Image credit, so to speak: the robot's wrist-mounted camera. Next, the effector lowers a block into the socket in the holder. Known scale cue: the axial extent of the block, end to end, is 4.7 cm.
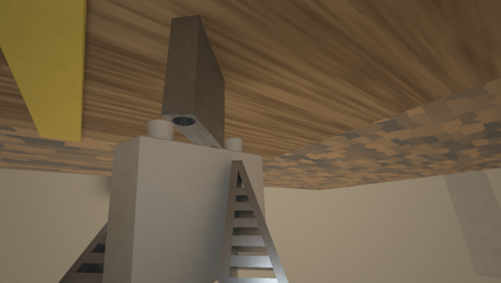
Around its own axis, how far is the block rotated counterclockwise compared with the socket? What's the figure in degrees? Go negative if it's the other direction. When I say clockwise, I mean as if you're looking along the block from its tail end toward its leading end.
+31
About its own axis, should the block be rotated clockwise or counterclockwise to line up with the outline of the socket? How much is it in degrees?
clockwise, 31 degrees
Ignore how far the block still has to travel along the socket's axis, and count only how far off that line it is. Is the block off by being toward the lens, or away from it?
Toward the lens, 13.5 mm.
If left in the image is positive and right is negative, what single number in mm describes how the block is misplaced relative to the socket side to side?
-1.2 mm
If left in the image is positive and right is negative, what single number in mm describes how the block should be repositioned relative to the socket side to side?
+1.2 mm
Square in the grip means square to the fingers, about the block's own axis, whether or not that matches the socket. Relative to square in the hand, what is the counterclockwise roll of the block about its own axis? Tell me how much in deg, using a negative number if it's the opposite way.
+31
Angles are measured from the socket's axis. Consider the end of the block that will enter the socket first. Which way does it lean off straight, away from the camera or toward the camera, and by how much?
Toward the camera, 6°
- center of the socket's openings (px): (199, 137)
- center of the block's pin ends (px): (203, 132)
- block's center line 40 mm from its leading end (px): (204, 250)
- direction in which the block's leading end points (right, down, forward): [-0.06, -0.97, 0.22]
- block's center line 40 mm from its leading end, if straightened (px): (198, 253)
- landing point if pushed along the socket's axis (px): (203, 125)
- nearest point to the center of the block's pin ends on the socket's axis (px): (199, 143)
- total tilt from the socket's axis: 6 degrees
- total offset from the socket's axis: 13.5 mm
